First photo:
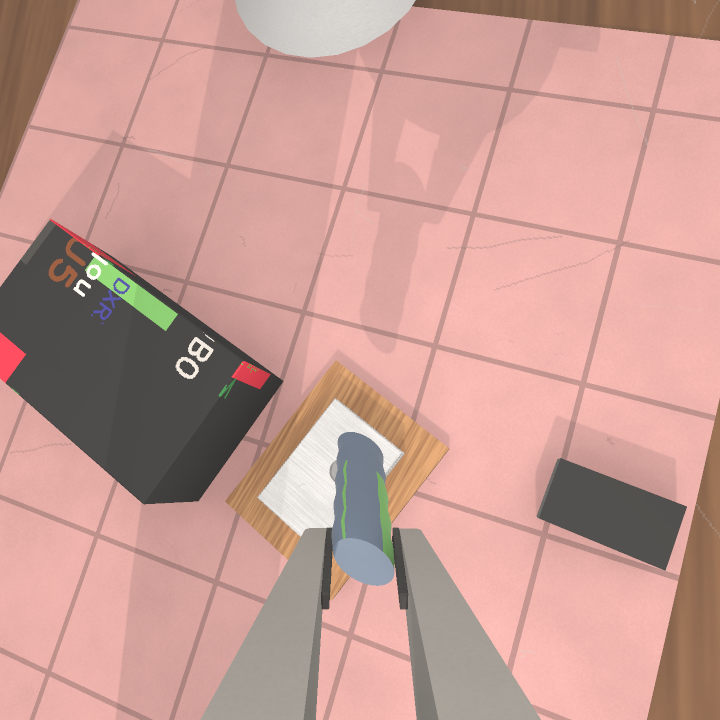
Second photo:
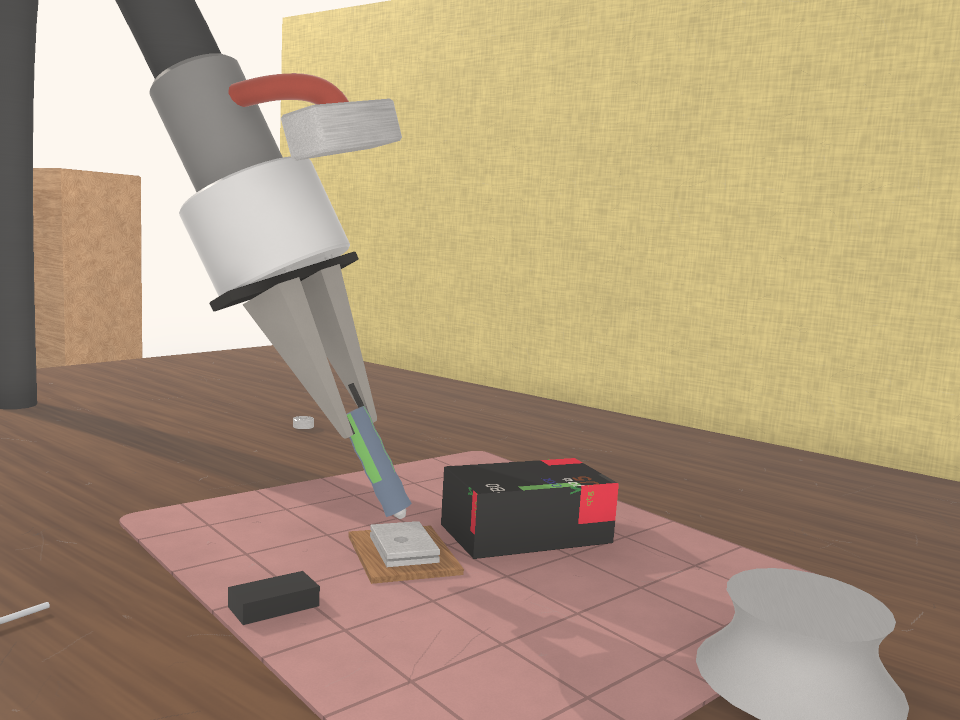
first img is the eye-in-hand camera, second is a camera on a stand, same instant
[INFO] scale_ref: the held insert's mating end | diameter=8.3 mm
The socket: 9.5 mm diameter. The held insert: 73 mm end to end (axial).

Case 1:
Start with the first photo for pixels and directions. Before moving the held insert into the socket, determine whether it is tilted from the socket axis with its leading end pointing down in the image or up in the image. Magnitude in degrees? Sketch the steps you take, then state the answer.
Leading end at (360, 444)
50 mm back along its center line: (362, 514)
If it were straight, that would be at (324, 433)
The difference has a component of 81.3 px down in the image
At about 3.74 px/mm, that's 81.3 / 3.74 = 21.7 mm
Its rear end leans asin(21.7 / 50) = 26° that way, so its leading end points up in the image
So: Up, 26°

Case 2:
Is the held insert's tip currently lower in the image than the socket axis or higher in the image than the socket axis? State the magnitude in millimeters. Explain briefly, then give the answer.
Leading end at (360, 444), socket at (341, 471)
Gap along the axis ≈ 20.3 mm
Pushed straight in, it lands at (371, 448)
Its miss has a component of 22.6 px up in the image
Scale that way ≈ 2.65 px/mm
Offset = 22.6 / 2.65 = 8.5 mm
So: Higher, 8.5 mm

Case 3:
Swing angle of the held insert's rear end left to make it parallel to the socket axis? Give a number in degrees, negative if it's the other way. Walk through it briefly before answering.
Leading end at (360, 444)
50 mm back along its center line: (362, 514)
If it were straight, that would be at (324, 433)
The difference has a component of 33.6 px right
At about 3.59 px/mm, that's 33.6 / 3.59 = 9.4 mm
Its rear end leans asin(9.4 / 50) = 11° that way, so its leading end points left
So: 11

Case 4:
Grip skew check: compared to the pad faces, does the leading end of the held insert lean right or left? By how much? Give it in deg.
0°
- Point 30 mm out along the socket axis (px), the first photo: (321, 469)
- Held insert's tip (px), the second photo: (402, 517)
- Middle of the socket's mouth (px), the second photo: (401, 539)
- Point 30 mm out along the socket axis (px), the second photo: (403, 494)
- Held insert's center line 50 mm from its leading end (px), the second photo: (368, 445)
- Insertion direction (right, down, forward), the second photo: [-0.06, 0.98, 0.16]
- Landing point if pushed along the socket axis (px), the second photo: (401, 548)
